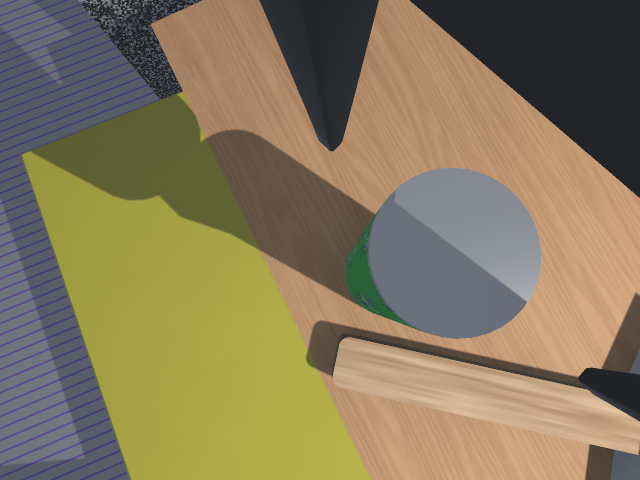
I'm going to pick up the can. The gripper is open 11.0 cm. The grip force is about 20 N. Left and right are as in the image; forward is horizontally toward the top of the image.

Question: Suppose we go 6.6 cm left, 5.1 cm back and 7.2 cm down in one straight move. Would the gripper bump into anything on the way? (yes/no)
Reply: no
